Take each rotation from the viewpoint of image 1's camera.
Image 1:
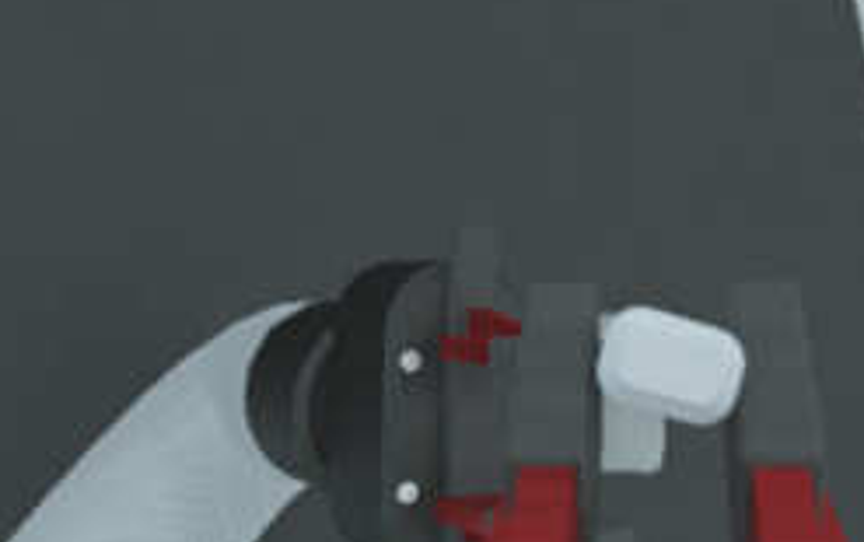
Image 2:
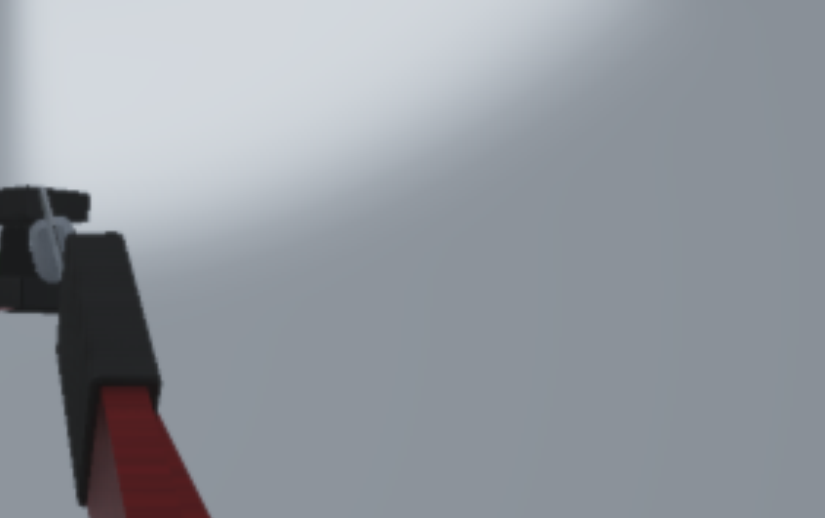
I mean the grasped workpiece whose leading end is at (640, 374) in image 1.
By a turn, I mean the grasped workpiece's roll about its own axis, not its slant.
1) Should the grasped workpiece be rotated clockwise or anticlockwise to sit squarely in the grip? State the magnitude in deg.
Anticlockwise, 17°
